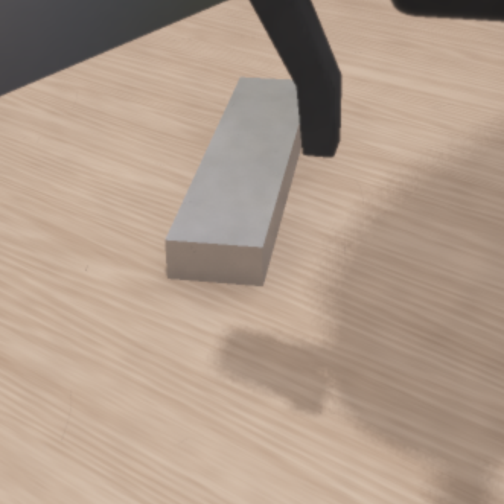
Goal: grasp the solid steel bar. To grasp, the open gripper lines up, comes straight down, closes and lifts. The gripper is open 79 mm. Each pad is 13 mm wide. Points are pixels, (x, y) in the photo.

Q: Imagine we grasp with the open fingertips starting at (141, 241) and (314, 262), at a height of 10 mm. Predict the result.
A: It swings in the fingers, since they grip too far from its center of mass.
